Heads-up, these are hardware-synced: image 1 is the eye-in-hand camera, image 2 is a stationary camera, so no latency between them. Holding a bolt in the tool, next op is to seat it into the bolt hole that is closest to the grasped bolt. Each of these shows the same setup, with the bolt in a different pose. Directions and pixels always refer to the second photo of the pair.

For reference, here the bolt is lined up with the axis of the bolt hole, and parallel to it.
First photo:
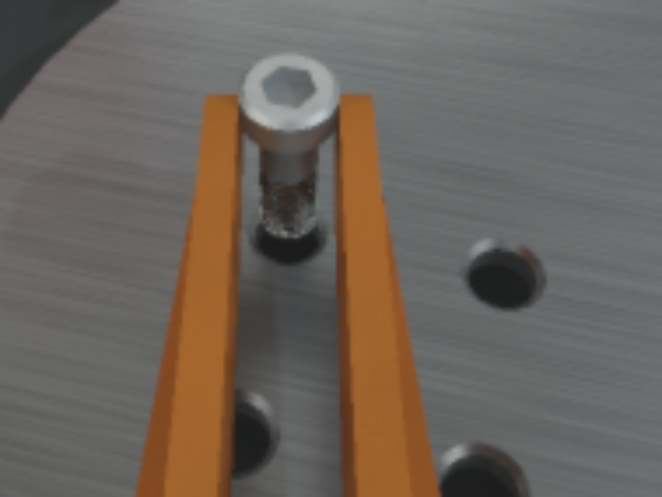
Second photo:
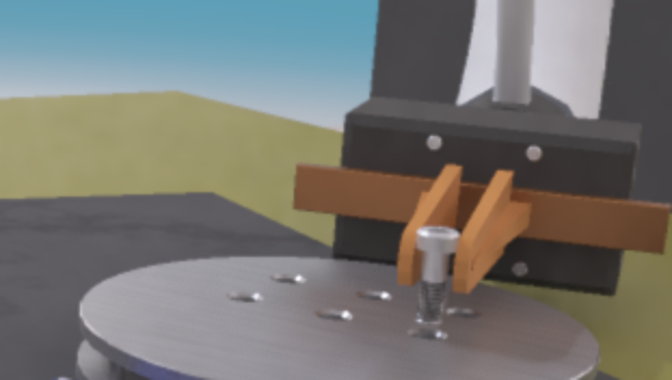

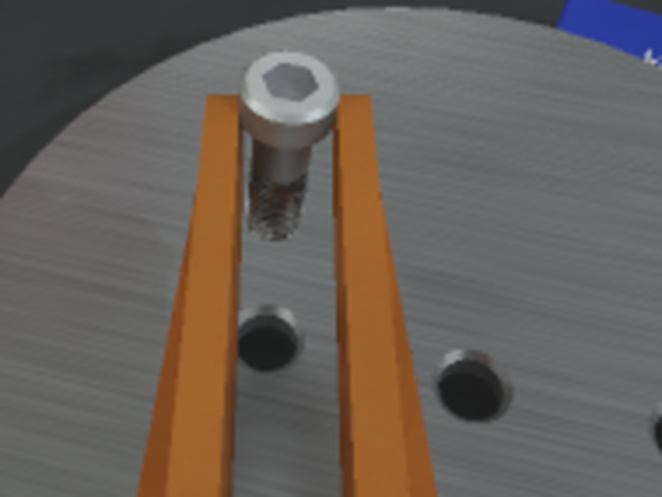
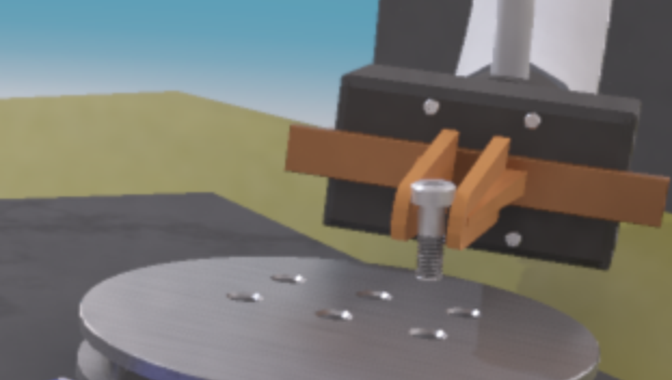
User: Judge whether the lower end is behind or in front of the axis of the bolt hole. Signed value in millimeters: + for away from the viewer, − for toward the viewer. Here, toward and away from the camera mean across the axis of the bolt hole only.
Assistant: -7.7
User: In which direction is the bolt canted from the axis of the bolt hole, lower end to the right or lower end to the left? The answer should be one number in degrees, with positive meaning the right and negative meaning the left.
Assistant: 3
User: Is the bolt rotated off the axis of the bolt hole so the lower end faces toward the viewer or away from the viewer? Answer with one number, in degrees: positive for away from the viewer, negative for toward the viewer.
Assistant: 2
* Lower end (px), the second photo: (428, 277)
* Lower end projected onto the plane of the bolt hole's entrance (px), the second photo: (422, 340)
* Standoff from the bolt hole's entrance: 19.2 mm

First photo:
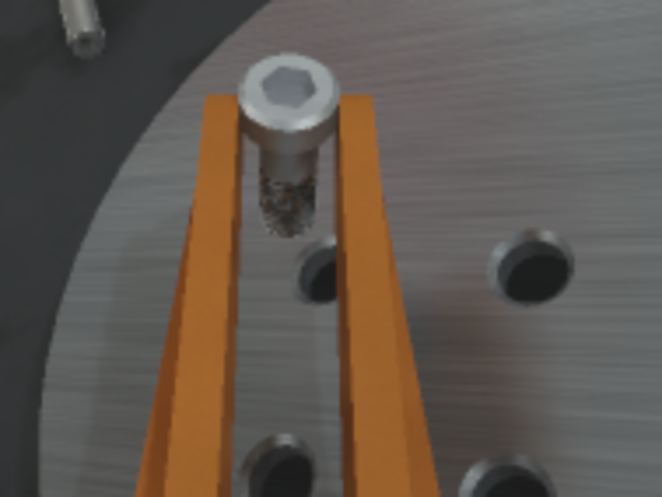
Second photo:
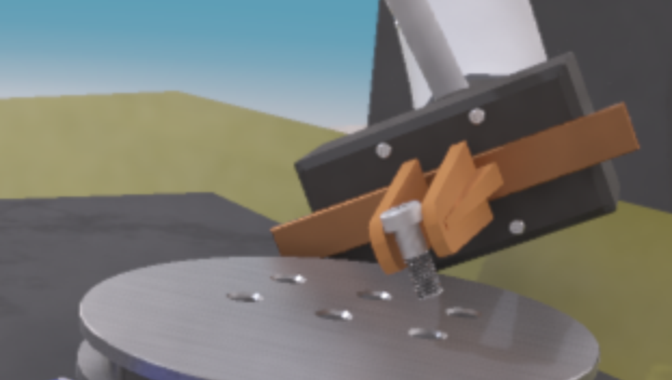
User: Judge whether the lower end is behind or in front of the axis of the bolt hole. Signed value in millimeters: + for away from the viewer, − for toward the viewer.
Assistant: -1.8
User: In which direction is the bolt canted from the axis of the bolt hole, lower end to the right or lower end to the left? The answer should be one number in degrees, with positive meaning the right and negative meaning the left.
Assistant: 26
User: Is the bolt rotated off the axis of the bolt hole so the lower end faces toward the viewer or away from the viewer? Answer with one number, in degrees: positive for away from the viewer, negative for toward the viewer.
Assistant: -4
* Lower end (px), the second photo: (431, 295)
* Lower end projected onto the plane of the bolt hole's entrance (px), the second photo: (426, 335)
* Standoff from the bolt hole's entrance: 12.4 mm
